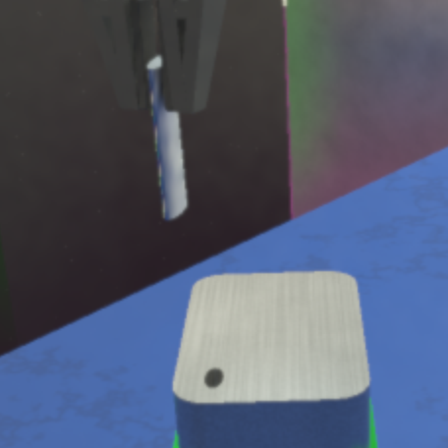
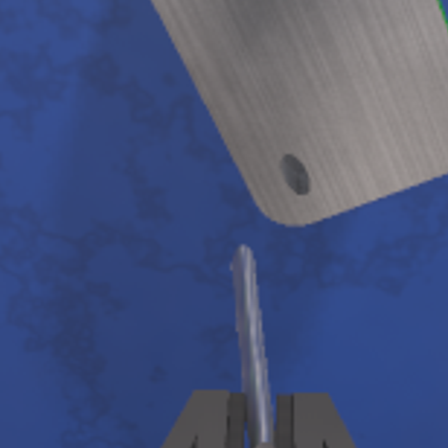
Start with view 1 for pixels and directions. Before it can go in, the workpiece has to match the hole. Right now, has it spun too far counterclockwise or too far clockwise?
clockwise
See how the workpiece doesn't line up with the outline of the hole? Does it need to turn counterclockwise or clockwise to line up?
counterclockwise
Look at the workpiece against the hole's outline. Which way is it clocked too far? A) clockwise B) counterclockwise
A
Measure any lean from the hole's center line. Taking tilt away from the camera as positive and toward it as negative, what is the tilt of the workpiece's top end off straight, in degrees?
-11°
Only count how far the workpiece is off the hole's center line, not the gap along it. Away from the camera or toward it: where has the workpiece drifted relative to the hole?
Away from it
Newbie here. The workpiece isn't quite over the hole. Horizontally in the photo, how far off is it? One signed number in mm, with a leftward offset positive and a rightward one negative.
+5.5 mm
